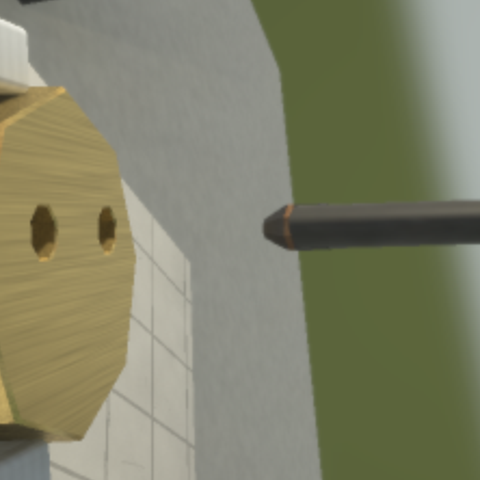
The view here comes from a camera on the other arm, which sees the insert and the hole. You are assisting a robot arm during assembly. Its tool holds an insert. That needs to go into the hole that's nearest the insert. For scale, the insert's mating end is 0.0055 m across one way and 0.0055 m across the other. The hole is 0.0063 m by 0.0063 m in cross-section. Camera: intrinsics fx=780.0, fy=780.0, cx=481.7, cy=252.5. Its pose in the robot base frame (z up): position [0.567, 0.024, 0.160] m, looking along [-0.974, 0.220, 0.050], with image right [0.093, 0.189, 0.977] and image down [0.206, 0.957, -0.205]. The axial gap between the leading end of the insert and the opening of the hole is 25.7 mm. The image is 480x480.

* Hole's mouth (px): (45, 232)
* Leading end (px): (266, 228)
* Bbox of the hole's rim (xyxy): [31, 206, 57, 259]
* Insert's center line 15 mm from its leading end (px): (388, 224)
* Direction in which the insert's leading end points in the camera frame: [-1.00, 0.03, 0.06]
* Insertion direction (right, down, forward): [-1.00, 0.03, -0.09]
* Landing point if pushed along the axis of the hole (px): (45, 234)
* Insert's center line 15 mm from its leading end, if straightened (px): (389, 225)

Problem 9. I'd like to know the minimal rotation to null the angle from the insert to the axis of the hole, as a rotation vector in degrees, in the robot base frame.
[-2, -8, 1]

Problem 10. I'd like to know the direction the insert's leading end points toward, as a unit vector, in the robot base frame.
[-0.14, -0.15, -0.98]

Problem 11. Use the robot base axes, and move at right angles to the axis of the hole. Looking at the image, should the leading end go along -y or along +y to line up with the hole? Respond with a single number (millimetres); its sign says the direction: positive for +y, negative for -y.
-0.2

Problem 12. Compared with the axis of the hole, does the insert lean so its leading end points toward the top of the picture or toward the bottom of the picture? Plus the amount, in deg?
0 degrees

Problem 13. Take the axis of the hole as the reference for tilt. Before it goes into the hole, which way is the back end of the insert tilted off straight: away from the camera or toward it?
The back end is tilted 8° toward the camera.

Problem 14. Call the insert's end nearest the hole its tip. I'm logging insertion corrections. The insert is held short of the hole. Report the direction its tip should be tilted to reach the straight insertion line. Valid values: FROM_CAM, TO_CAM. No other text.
TO_CAM

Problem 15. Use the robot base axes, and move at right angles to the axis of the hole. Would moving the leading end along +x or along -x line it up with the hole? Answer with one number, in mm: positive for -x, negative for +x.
0.0
